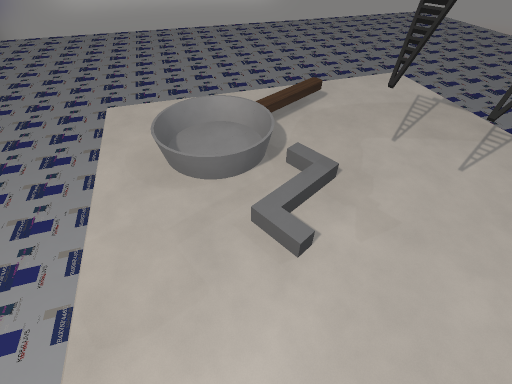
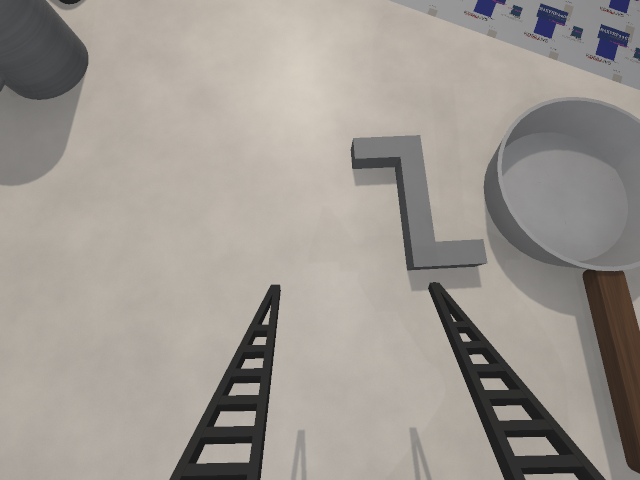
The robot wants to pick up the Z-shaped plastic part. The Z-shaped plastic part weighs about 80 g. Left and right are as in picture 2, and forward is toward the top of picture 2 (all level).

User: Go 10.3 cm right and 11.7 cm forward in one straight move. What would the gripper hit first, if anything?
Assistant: Nothing
